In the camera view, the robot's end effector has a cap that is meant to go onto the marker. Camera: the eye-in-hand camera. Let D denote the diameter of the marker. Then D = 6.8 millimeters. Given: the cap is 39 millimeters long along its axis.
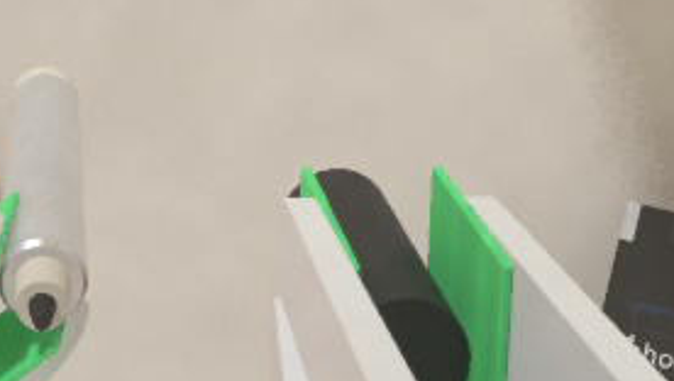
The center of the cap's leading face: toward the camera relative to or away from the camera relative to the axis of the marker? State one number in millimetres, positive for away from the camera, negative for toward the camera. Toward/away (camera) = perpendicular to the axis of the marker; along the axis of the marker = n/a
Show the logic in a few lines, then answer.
Leading end at (334, 219), marker at (42, 322)
Gap along the axis ≈ 0.7 mm
Pushed straight on, it lands at (334, 217)
Its miss has a component of 47.1 px toward the camera
Scale that way ≈ 8.42 px/mm
Offset = 47.1 / 8.42 = 5.6 mm
=> -5.6
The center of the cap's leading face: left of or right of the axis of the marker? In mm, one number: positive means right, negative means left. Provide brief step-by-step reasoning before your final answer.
Leading end at (334, 219), marker at (42, 322)
Gap along the axis ≈ 0.7 mm
Pushed straight on, it lands at (334, 217)
Its miss has a component of 307.0 px right
Scale that way ≈ 8.95 px/mm
Offset = 307.0 / 8.95 = 34.3 mm
=> 34.3
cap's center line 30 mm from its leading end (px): (385, 322)
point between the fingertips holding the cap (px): (367, 280)
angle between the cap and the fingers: 0°
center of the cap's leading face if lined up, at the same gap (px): (42, 324)
